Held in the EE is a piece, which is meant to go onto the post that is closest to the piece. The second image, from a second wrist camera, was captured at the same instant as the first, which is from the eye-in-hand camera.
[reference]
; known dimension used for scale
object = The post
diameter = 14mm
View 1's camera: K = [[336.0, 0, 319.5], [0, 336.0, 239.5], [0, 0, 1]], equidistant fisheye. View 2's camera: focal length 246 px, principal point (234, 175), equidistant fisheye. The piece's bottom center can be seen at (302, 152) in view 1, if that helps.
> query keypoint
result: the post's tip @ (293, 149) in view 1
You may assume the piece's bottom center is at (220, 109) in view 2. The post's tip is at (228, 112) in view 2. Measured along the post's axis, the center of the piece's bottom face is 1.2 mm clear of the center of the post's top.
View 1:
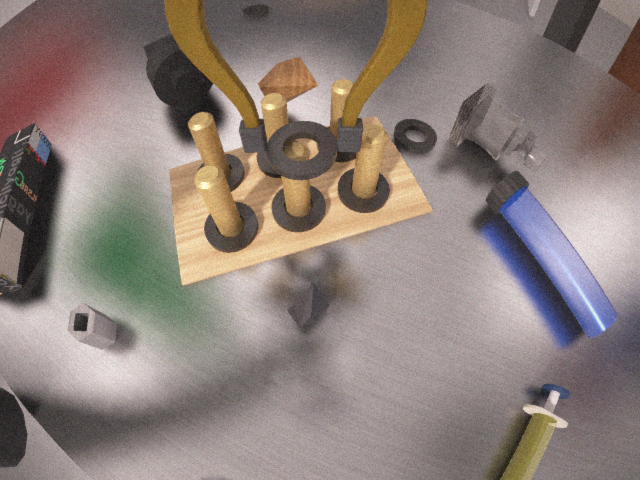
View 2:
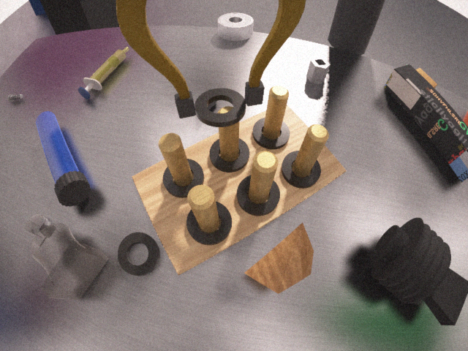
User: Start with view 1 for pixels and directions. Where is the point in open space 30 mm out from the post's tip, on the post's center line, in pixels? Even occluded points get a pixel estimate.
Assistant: (288, 98)
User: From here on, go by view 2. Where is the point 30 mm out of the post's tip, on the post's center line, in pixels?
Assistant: (227, 74)
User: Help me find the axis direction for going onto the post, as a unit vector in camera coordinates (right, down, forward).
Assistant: [0.00, 0.46, 0.89]
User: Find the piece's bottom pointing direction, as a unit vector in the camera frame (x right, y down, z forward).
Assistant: [-0.02, 0.51, 0.86]
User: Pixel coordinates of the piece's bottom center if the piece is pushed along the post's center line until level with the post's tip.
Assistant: (220, 110)
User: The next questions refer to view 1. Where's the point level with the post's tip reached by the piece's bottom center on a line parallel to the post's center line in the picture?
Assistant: (302, 153)
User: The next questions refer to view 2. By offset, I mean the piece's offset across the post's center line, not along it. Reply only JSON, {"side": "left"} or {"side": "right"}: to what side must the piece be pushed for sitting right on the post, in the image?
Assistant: {"side": "right"}
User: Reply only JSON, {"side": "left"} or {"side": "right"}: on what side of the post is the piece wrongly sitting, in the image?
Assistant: {"side": "left"}
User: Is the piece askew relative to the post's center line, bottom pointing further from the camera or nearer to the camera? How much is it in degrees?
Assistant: 4° nearer
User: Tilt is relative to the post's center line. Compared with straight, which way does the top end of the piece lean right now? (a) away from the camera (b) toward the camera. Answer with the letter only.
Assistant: a
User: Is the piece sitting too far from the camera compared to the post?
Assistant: Yes
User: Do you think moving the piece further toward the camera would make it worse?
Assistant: No
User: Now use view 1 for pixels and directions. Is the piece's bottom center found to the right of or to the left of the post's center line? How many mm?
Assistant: 4 mm right
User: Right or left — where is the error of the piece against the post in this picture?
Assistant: Right
